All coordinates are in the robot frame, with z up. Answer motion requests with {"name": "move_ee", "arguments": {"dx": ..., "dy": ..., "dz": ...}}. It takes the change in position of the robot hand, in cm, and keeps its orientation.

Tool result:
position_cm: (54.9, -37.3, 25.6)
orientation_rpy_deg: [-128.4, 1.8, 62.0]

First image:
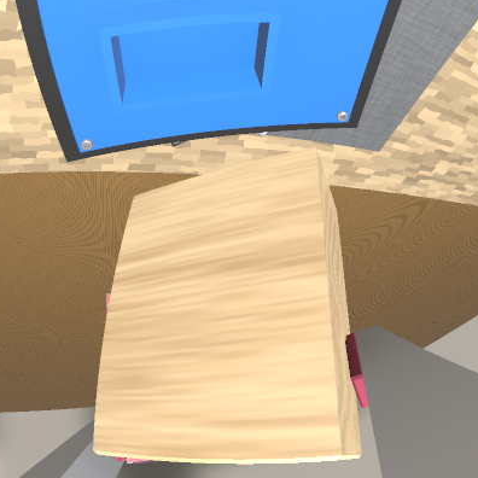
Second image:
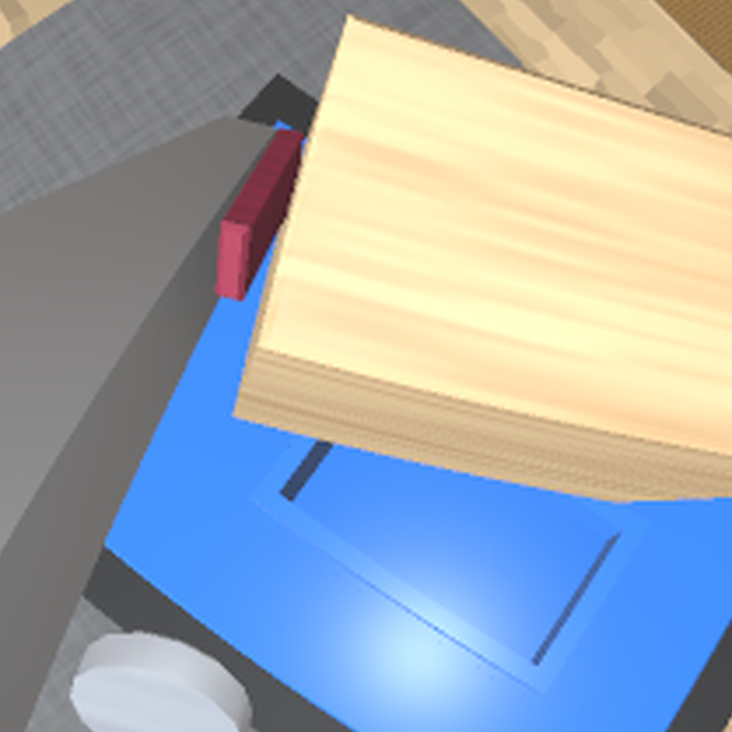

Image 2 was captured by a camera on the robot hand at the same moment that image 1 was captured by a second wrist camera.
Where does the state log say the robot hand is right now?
(54.9, -37.3, 25.6)
